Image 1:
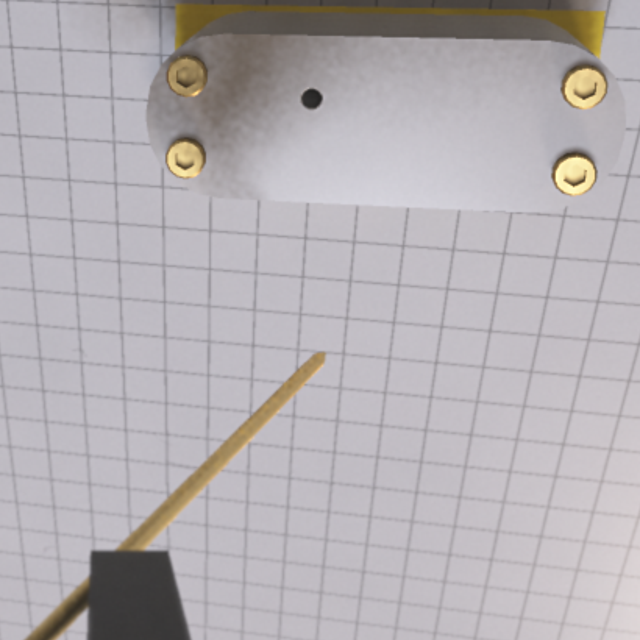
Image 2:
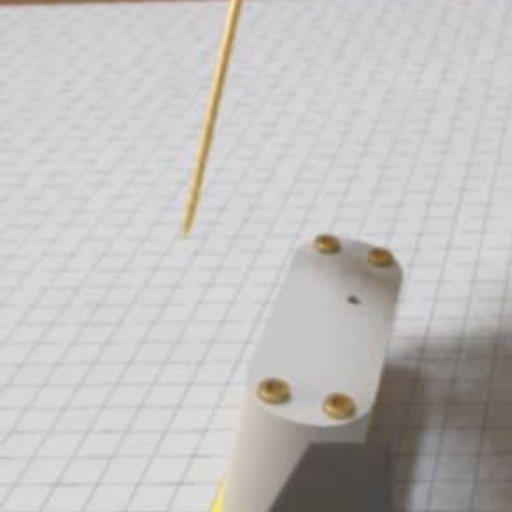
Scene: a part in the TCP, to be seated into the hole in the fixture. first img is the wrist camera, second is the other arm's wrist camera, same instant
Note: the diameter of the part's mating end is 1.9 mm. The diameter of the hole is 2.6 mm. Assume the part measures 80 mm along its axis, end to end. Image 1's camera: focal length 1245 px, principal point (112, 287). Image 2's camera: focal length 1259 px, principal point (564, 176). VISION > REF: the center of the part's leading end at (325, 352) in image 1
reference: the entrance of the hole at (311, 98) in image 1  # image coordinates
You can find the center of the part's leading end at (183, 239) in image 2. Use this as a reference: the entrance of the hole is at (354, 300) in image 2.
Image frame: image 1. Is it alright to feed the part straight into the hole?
No. Tilt the part's back end 16° right and 2° towards the camera, pivoting on its tip. Shift the part 8.0 mm left and 31.4 mm towards the camera. Then guide it straight in.
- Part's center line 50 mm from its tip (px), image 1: (160, 518)
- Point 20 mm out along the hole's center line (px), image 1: (301, 127)
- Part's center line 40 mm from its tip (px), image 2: (231, 24)
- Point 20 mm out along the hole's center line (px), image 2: (376, 209)
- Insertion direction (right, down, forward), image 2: [-0.27, 0.86, 0.43]
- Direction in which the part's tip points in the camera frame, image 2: [-0.26, 0.95, 0.17]
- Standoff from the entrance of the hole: 6.6 mm
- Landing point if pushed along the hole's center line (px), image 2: (178, 269)
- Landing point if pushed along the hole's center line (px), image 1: (327, 335)

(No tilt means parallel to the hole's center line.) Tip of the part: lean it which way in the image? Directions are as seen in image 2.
Right

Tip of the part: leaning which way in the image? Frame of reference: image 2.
Left
